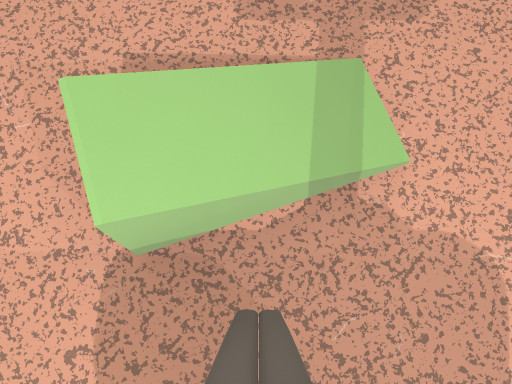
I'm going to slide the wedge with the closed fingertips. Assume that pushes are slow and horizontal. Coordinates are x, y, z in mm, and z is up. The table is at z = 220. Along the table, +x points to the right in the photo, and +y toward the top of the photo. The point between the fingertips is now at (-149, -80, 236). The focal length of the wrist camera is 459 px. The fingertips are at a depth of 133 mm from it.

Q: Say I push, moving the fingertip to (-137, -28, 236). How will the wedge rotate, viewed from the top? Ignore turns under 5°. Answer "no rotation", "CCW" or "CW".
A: CCW
